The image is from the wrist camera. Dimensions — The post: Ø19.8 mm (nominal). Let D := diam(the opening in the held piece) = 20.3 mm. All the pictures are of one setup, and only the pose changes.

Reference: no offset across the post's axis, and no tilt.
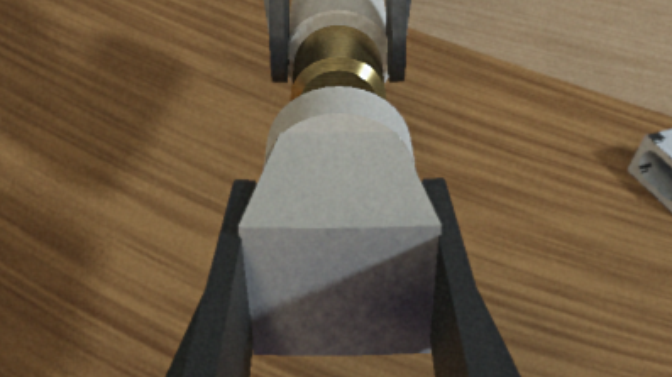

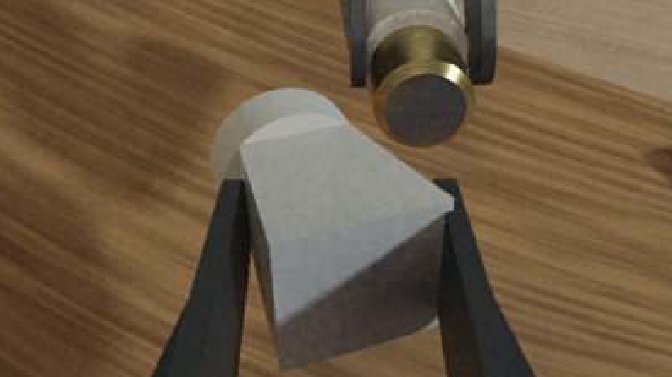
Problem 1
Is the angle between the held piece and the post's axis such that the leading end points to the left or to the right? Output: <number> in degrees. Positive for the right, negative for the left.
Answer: -21.0

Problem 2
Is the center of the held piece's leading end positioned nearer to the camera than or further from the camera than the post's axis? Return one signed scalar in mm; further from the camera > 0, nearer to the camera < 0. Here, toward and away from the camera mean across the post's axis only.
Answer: +3.2

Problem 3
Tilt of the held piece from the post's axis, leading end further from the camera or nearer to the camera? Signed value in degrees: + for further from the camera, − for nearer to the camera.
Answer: -1.4

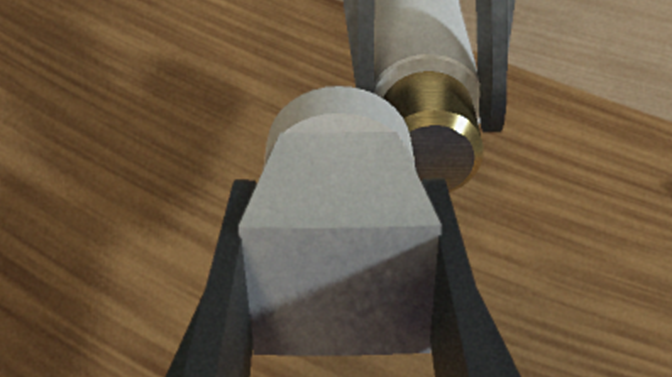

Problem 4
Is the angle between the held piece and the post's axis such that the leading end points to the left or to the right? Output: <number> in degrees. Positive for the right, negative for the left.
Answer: -2.8

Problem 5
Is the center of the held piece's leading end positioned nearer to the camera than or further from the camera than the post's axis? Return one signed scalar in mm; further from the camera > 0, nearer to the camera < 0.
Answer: -3.9

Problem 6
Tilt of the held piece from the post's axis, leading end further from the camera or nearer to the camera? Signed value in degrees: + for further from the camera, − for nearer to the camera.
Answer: -0.2

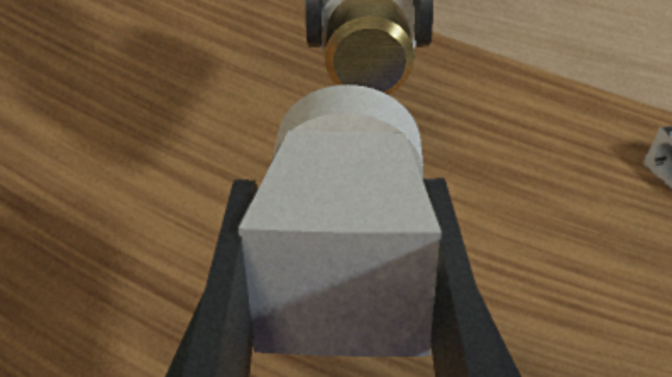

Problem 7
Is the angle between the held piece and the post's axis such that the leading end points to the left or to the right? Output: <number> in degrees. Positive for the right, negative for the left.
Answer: +1.3

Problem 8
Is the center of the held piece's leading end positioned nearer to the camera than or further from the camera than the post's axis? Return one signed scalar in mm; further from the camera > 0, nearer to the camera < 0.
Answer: +4.3

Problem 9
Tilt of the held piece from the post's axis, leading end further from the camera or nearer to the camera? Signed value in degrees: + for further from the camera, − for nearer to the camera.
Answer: -4.2

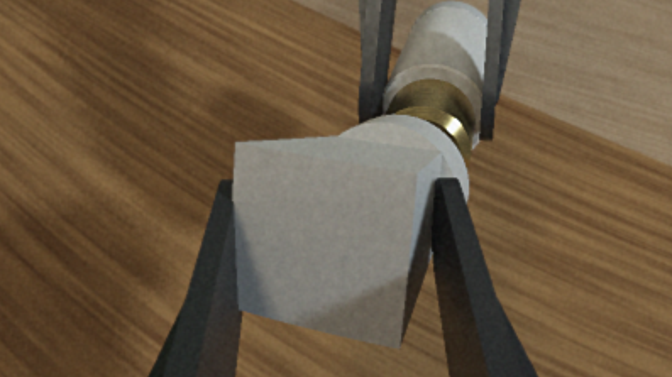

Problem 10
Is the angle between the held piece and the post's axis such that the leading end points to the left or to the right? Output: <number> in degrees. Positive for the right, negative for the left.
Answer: +11.7

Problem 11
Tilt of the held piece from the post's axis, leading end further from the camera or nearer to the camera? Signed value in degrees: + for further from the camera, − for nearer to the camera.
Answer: +11.5

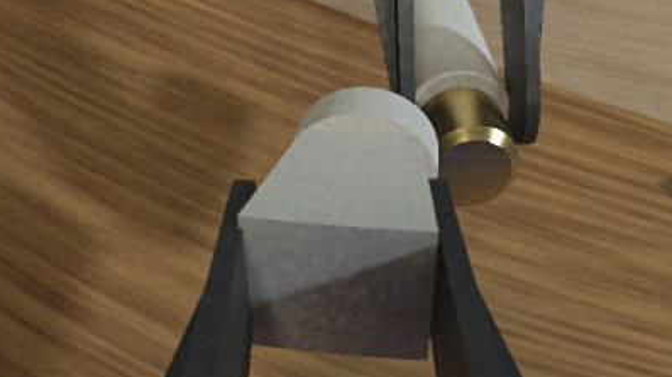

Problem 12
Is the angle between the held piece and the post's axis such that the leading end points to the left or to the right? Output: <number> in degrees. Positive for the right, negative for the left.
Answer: +7.8

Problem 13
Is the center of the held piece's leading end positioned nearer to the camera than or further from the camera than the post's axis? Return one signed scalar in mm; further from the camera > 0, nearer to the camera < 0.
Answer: -13.0

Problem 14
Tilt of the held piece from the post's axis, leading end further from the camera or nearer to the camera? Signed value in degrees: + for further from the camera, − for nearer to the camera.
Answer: +2.0

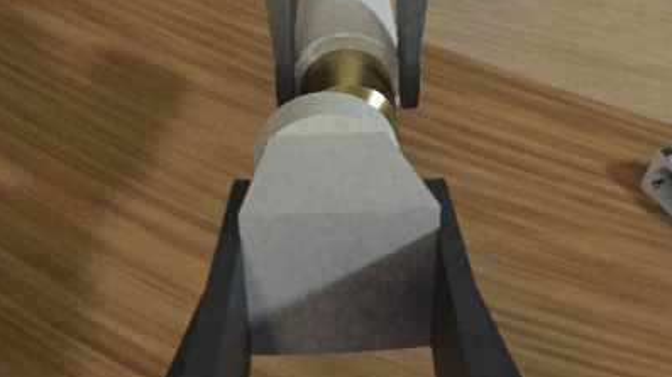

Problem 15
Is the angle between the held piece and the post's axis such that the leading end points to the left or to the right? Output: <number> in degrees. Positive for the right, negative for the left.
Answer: -3.5

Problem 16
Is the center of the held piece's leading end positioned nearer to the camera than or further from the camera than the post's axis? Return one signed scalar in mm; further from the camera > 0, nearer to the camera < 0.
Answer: +0.5

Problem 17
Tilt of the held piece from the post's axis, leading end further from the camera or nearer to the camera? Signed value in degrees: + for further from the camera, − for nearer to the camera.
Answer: +4.9

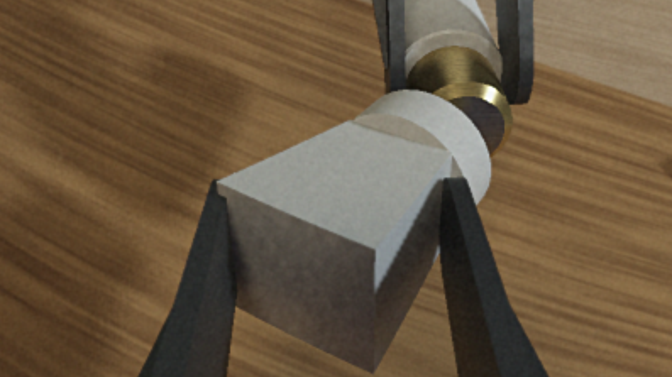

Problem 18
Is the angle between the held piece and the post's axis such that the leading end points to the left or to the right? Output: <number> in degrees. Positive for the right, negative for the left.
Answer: +32.9

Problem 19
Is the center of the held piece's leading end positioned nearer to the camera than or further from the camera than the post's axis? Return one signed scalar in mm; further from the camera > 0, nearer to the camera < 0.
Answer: -2.1
